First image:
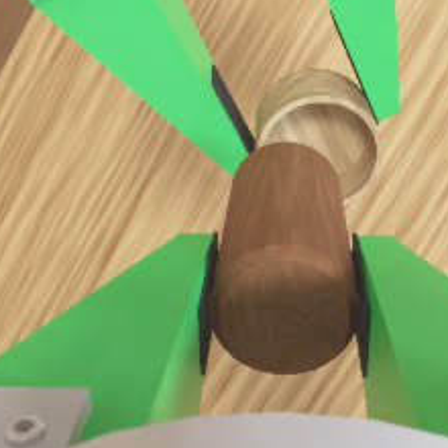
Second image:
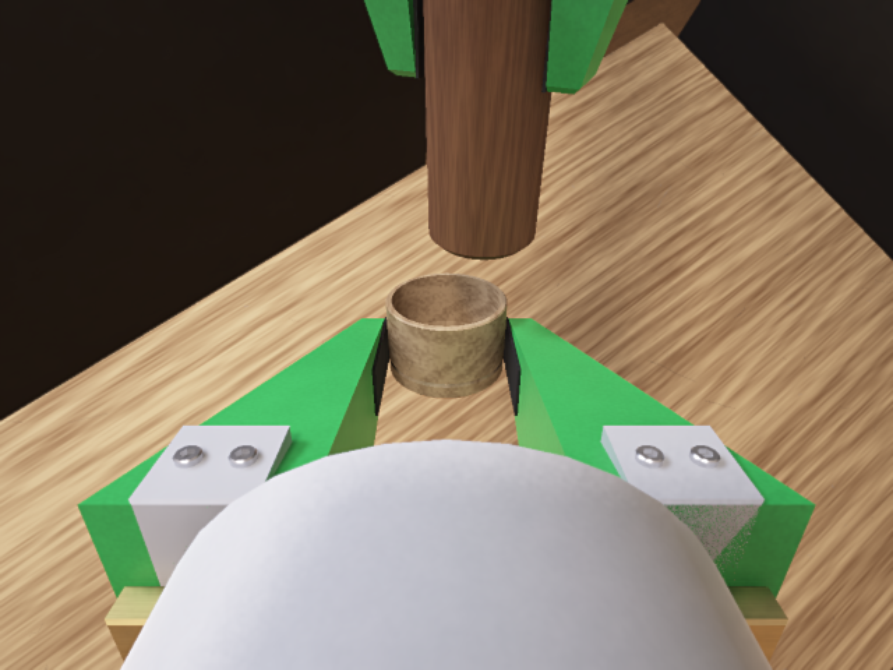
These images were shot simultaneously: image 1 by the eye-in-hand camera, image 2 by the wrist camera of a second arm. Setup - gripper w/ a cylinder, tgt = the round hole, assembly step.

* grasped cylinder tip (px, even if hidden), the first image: (285, 191)
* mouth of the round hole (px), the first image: (319, 156)
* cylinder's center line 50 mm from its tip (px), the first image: (284, 286)
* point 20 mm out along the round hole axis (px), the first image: (325, 190)
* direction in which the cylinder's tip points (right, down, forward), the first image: [0.03, -0.43, 0.90]
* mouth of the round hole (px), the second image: (446, 298)
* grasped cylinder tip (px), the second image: (481, 237)
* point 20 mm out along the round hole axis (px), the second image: (446, 232)
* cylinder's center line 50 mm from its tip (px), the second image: (491, 15)
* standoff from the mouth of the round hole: 20.3 mm
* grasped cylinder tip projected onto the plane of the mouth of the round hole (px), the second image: (478, 305)
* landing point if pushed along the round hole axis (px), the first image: (282, 157)
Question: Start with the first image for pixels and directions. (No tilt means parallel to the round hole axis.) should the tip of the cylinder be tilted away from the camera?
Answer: no
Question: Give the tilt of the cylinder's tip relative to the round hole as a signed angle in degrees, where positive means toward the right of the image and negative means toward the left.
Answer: +2°
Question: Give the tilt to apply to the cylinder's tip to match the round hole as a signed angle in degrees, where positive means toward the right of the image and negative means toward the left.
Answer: -2°
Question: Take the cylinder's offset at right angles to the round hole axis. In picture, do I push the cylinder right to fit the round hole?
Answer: Yes
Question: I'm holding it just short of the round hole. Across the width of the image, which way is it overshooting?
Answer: To the left.
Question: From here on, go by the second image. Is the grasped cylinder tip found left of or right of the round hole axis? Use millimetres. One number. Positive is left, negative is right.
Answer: -9.3
